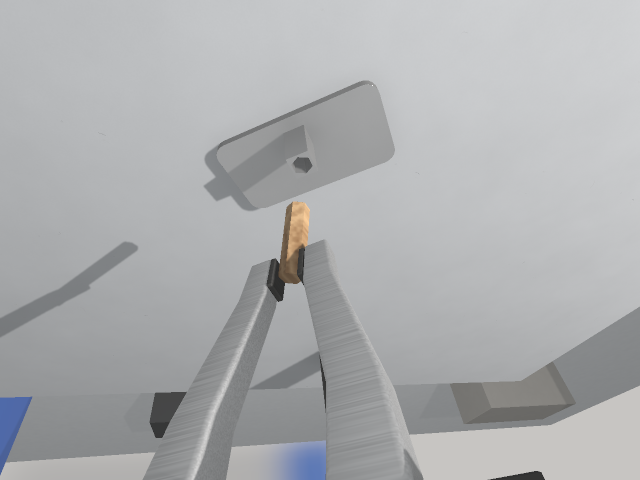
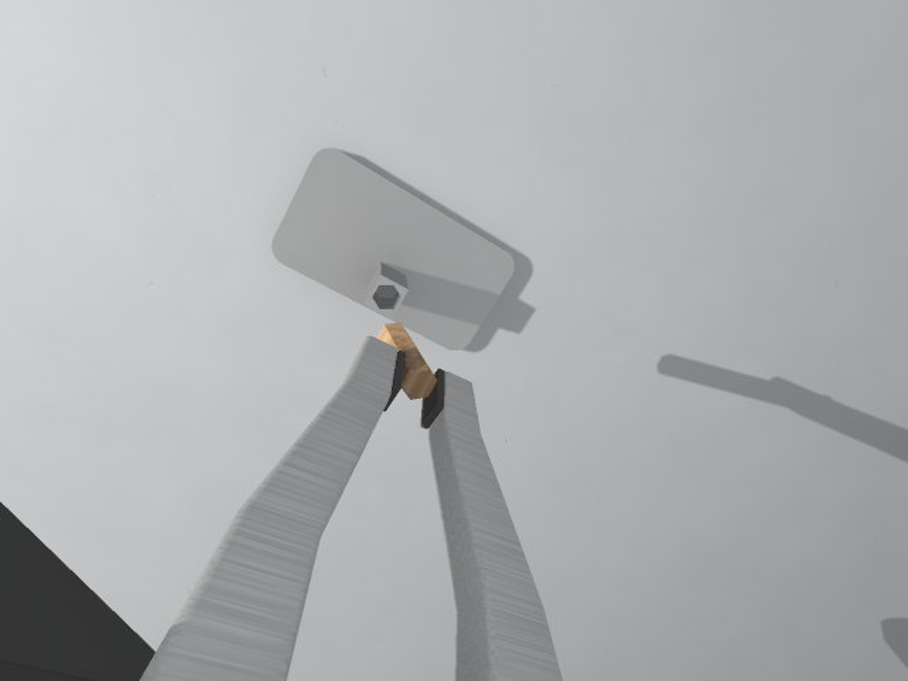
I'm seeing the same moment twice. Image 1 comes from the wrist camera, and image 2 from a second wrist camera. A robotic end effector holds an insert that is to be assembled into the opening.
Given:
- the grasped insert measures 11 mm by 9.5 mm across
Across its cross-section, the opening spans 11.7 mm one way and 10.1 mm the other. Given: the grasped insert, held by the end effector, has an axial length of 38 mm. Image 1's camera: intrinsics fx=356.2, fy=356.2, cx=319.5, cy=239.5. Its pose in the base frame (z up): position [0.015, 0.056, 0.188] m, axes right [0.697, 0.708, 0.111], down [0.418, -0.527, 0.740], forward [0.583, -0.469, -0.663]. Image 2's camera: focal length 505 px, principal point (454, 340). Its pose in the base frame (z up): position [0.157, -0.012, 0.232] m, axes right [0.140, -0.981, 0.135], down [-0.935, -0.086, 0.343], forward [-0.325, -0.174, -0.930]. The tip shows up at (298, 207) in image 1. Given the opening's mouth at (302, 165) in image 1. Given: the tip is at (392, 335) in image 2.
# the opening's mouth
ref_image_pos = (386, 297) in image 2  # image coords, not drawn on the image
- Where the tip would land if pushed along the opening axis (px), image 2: (390, 307)
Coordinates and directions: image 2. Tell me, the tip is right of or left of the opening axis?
Right
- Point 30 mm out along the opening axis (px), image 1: (306, 202)
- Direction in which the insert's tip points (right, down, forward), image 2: [-0.31, -0.37, 0.87]
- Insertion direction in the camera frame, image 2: [-0.13, -0.34, 0.93]
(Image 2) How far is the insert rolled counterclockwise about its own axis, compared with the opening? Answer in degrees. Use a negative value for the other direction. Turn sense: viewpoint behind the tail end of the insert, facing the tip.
2
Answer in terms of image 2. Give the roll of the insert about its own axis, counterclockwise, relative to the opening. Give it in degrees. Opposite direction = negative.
2
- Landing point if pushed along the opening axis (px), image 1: (293, 163)
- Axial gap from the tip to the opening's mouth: 34.5 mm
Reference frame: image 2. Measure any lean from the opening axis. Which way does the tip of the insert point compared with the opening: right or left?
Left
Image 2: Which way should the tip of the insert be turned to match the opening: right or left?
Right
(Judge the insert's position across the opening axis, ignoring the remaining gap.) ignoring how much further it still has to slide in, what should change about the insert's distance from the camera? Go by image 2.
make it closer
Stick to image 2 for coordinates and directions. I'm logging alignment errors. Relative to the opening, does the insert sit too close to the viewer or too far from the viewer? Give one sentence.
It sits too far from the viewer.
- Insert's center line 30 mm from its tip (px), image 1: (293, 262)
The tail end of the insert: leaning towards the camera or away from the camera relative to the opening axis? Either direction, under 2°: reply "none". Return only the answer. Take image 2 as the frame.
Away
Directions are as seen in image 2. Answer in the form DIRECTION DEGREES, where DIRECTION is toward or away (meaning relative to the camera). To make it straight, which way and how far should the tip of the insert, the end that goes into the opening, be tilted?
away 3
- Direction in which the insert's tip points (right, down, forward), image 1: [0.04, -0.81, 0.58]
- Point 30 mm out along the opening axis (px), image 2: (387, 319)
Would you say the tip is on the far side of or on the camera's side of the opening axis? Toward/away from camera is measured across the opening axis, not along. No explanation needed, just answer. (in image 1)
Camera's side
